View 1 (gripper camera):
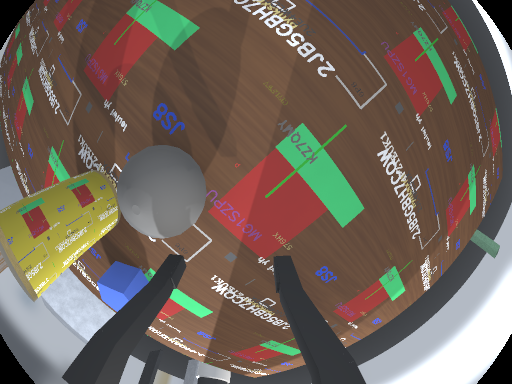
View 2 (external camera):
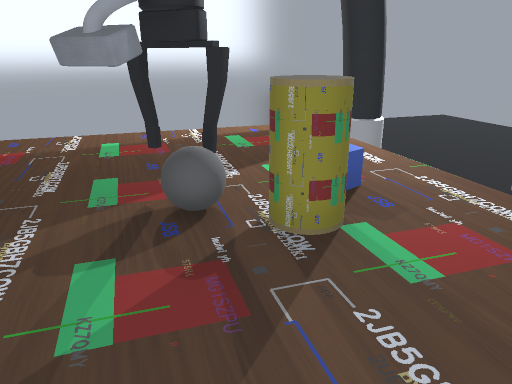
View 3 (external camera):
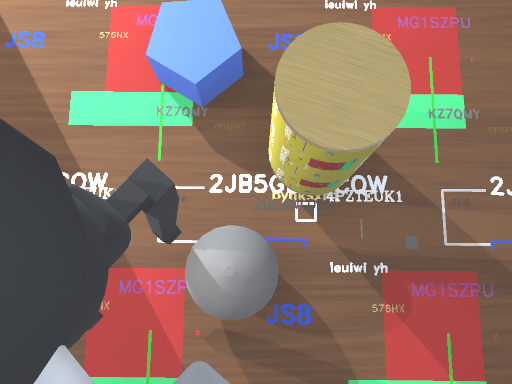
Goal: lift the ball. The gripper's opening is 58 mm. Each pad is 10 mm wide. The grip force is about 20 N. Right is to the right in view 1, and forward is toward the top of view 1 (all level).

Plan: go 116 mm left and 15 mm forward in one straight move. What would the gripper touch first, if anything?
The can
